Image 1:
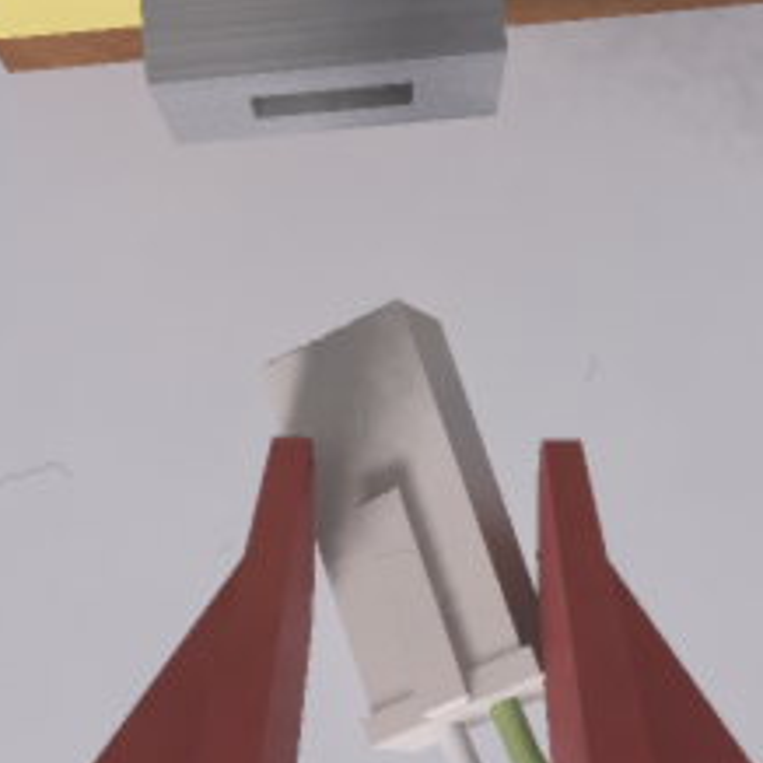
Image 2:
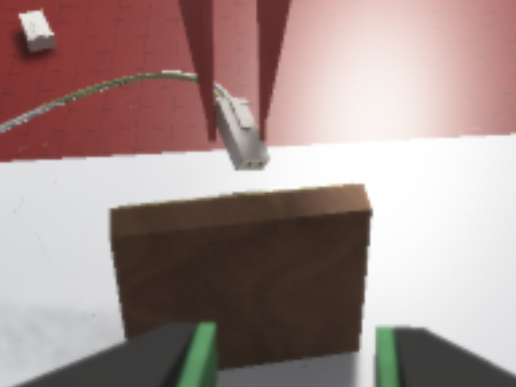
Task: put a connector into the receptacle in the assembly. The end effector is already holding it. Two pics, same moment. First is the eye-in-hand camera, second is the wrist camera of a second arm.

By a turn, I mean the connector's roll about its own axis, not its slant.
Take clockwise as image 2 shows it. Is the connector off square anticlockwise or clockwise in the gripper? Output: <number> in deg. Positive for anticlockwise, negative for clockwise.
-26
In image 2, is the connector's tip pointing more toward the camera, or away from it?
toward
